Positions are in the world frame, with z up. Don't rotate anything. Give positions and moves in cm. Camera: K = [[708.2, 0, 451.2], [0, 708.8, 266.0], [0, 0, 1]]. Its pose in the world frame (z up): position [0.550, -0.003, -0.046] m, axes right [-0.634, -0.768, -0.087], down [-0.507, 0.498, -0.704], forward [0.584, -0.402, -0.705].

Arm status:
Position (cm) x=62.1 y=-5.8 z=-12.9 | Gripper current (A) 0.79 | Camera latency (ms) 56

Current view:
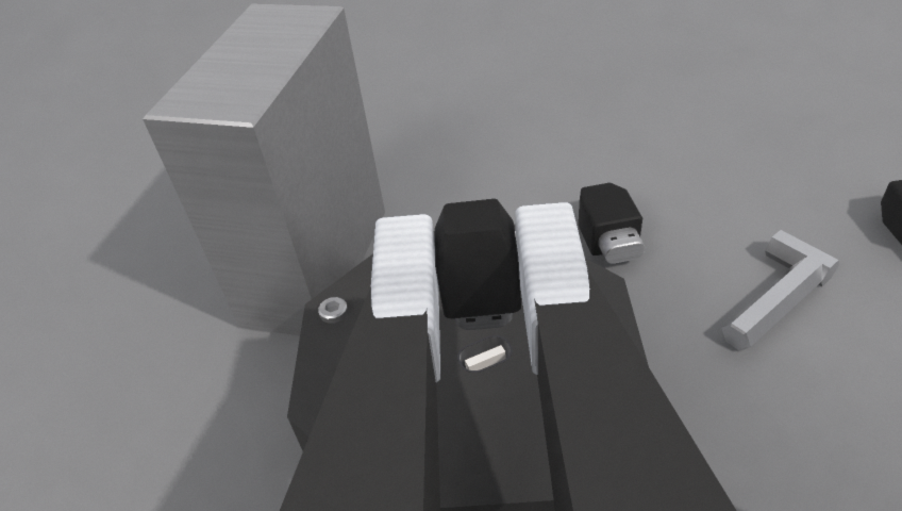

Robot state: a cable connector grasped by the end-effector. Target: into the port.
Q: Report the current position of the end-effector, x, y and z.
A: x=62.1 y=-5.8 z=-12.9
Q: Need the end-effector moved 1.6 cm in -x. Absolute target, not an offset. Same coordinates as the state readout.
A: x=60.5 y=-5.8 z=-12.9
